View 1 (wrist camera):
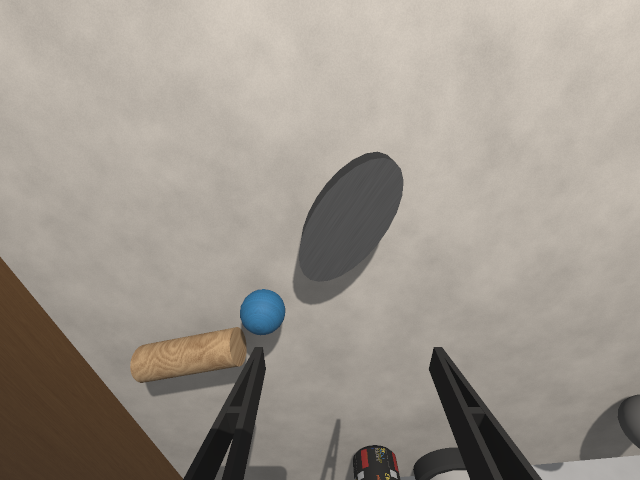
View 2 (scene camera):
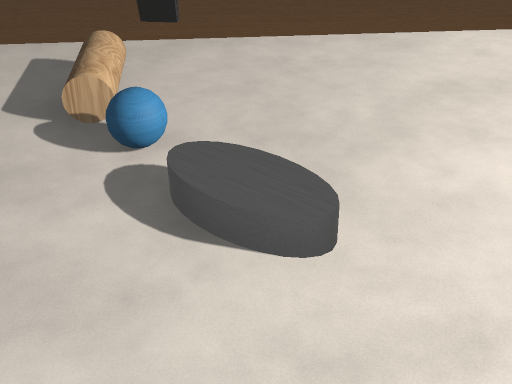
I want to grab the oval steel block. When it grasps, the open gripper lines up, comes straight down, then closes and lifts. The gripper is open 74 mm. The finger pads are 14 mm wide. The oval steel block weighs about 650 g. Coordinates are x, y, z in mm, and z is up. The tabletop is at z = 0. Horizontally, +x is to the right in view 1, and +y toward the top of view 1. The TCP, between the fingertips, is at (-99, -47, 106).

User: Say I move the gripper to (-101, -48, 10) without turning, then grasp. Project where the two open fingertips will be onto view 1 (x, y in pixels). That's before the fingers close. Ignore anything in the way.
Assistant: (285, 254) and (384, 253)

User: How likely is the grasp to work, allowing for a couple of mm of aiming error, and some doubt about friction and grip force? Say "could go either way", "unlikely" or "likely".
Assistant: could go either way

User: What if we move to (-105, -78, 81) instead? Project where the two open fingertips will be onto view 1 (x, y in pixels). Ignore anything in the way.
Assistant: (266, 361) and (396, 361)

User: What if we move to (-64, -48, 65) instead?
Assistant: (338, 301) and (467, 301)
